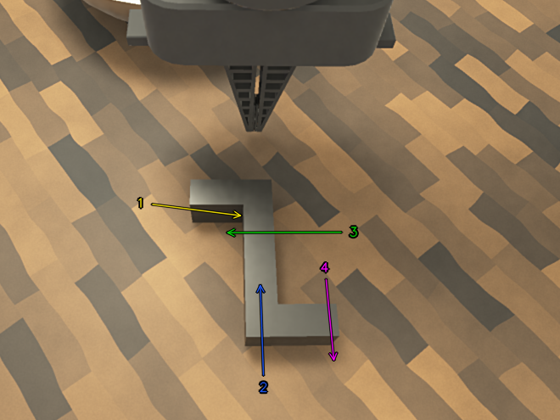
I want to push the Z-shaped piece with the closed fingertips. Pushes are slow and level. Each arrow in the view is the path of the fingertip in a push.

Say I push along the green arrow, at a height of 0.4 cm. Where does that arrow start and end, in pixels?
From (341, 232) to (227, 232)

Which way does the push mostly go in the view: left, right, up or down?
left

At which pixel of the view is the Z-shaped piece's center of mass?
(258, 259)

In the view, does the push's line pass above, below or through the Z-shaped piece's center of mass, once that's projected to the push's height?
Above it

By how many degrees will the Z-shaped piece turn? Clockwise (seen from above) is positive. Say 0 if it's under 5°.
-33
